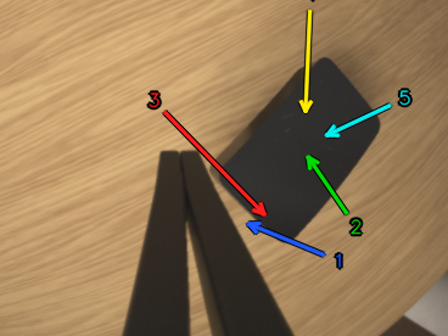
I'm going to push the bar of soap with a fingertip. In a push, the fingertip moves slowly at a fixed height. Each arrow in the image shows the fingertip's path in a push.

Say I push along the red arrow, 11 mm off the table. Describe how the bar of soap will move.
It slides, and turns counterclockwise by about 40° (seen from above).
